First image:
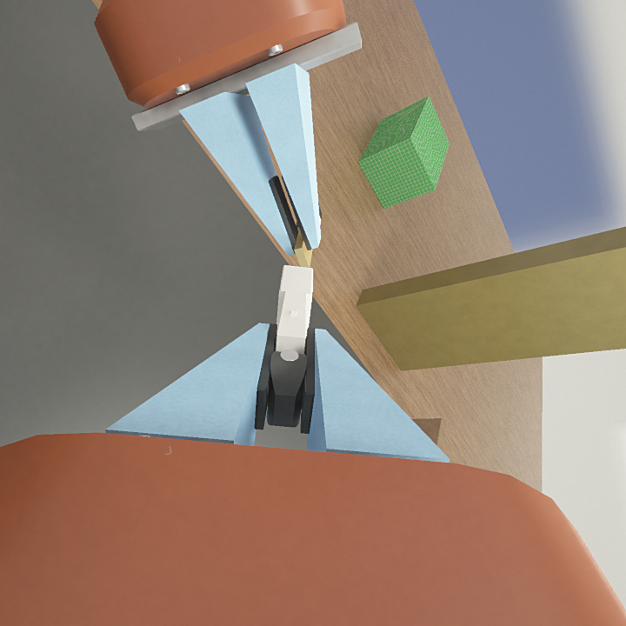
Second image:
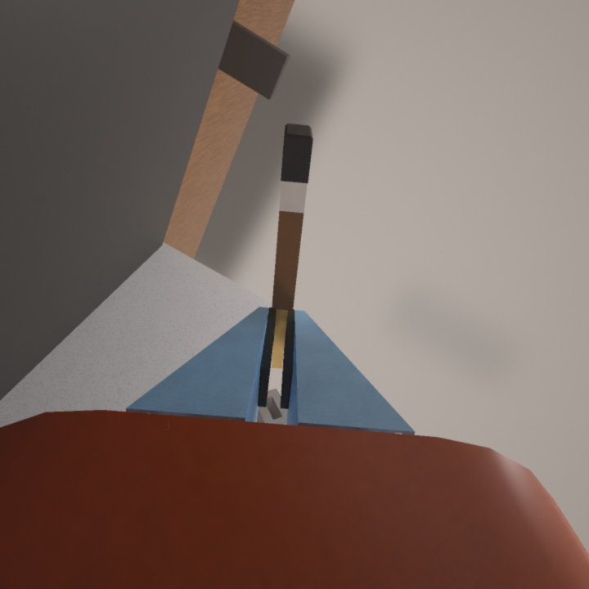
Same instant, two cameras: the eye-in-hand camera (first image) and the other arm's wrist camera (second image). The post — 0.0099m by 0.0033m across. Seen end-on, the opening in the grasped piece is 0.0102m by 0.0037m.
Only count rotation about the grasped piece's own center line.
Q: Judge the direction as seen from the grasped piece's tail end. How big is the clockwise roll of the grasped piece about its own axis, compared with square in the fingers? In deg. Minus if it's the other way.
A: 0
